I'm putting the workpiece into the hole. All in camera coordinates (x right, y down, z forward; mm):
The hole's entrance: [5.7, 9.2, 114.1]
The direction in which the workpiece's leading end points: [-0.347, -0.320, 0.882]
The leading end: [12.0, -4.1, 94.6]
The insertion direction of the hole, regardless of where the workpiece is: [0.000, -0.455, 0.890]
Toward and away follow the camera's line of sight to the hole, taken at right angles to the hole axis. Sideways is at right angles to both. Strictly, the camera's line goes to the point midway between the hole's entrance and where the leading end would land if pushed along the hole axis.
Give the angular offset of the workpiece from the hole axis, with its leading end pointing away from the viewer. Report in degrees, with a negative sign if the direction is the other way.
3
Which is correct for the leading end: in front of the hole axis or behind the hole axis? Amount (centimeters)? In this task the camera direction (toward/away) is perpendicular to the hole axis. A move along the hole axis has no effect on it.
in front, 1.9 cm
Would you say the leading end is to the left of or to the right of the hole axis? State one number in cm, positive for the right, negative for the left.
1.0
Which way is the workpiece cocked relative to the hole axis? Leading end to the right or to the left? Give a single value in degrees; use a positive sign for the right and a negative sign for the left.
-21
